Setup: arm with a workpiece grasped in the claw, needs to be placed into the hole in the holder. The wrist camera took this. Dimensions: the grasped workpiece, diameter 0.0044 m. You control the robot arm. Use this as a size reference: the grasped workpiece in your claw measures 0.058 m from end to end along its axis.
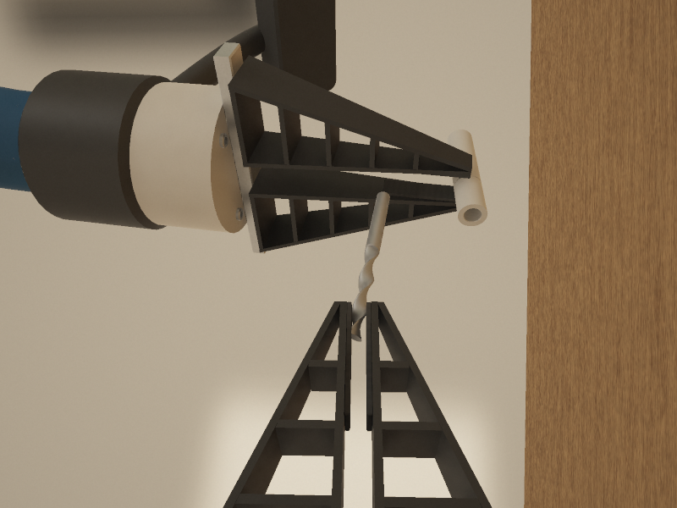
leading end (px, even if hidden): x=383, y=196
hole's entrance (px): x=472, y=215
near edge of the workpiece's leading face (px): x=382, y=191
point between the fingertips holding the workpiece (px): x=358, y=311
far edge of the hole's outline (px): x=472, y=221
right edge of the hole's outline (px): x=481, y=214
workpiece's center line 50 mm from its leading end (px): x=359, y=311
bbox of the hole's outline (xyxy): [463, 208, 481, 221]
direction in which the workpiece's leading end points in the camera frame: [0.18, -0.67, 0.72]
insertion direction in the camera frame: [0.07, -0.70, 0.71]
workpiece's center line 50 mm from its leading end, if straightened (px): x=381, y=316

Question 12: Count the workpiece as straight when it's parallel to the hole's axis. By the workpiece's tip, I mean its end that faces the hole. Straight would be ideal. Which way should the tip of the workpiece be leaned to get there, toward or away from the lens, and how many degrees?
Toward the lens, 3°

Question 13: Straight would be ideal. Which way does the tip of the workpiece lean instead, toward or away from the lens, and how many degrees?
Away from the lens, 3°

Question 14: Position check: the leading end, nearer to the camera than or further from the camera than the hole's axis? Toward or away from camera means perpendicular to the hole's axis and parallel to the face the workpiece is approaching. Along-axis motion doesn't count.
nearer

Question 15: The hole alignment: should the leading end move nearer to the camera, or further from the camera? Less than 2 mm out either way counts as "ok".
further

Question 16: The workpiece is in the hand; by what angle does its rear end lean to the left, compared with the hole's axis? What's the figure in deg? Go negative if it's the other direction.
6
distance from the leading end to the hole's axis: 31 mm
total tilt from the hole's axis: 7 deg
